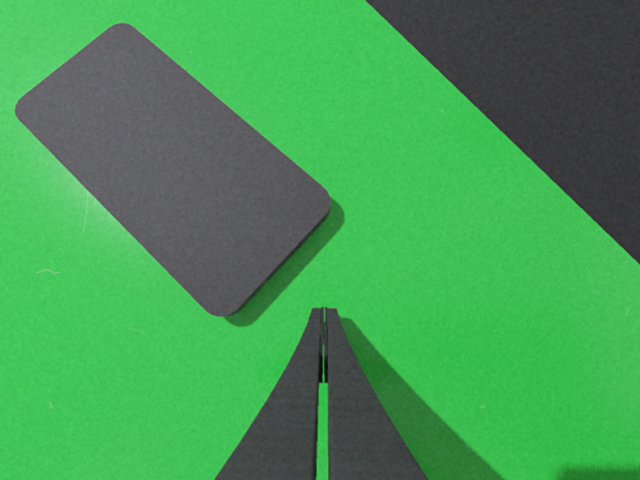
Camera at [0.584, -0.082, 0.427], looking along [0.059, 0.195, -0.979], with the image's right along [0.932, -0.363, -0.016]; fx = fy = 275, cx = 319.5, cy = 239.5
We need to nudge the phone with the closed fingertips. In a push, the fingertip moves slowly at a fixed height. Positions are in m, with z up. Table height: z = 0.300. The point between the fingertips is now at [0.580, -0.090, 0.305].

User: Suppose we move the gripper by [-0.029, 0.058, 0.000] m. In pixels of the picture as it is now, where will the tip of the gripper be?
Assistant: [219, 220]

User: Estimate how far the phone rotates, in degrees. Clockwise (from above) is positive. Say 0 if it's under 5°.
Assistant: 0
